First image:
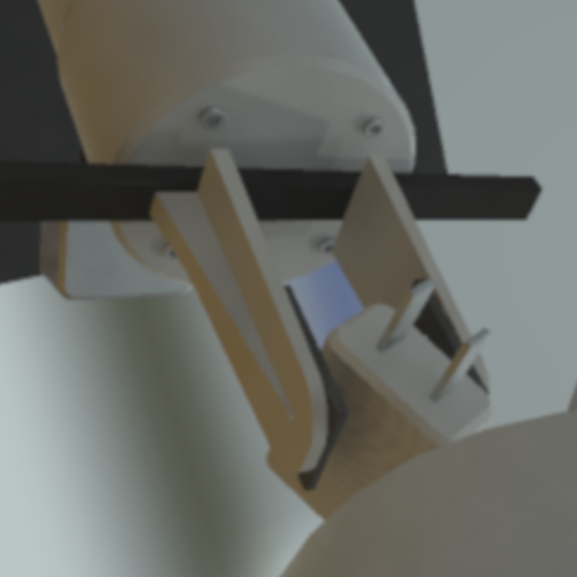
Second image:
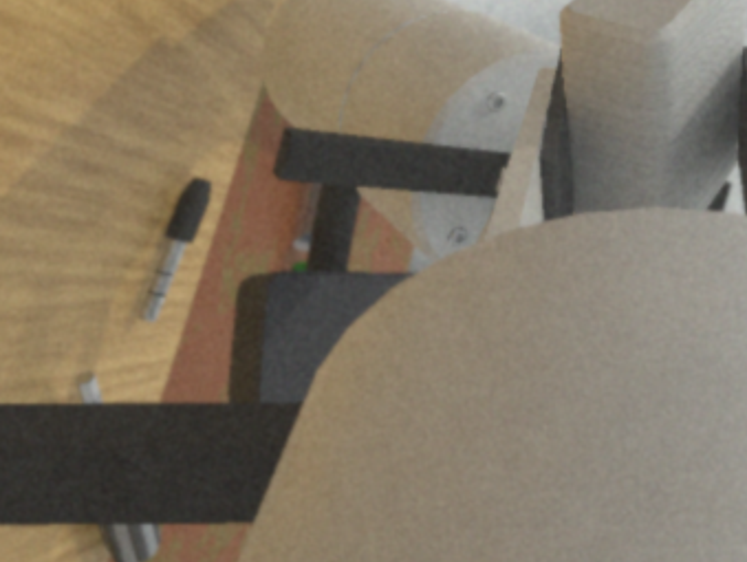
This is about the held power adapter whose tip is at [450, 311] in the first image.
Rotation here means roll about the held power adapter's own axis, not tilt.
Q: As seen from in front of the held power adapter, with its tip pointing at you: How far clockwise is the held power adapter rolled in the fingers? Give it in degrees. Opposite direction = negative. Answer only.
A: -27.3

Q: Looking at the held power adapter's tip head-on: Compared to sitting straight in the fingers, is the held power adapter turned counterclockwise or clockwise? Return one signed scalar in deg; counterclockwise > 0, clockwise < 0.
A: 27.3

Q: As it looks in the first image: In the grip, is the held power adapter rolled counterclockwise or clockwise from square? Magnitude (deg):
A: counterclockwise, 27.3°

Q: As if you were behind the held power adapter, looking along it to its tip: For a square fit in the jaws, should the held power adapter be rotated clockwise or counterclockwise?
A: counterclockwise

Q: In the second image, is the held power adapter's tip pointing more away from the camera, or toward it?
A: away
